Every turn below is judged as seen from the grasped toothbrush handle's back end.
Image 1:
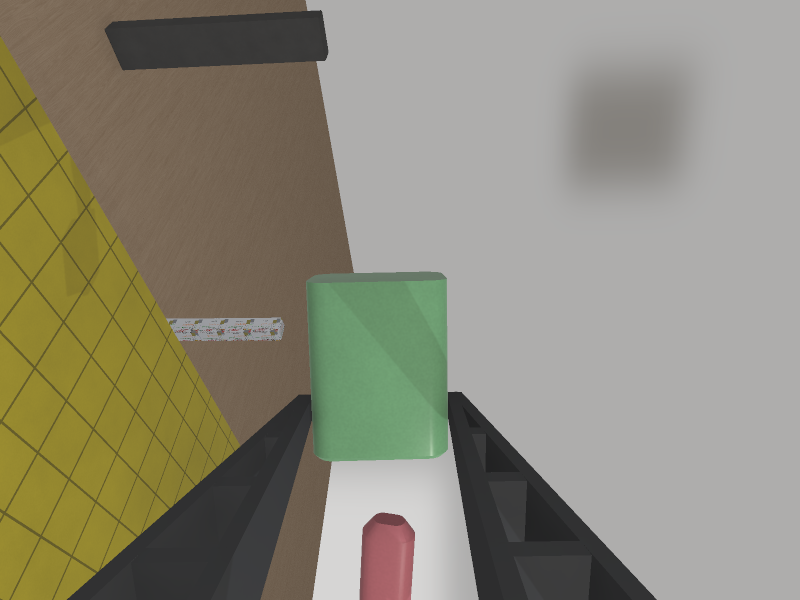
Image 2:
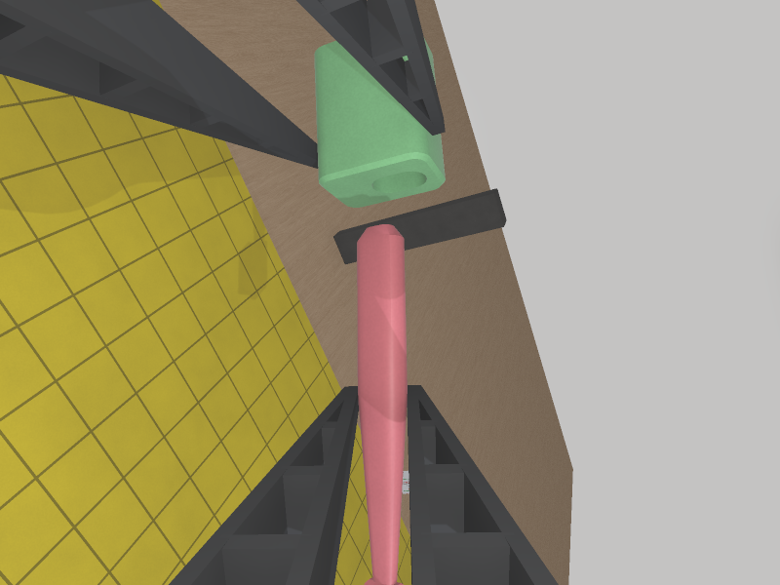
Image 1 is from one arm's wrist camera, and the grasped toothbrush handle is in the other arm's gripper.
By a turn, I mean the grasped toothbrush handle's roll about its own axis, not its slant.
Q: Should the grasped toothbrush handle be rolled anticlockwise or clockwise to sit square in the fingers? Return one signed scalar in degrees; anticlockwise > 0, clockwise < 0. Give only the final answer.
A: -31
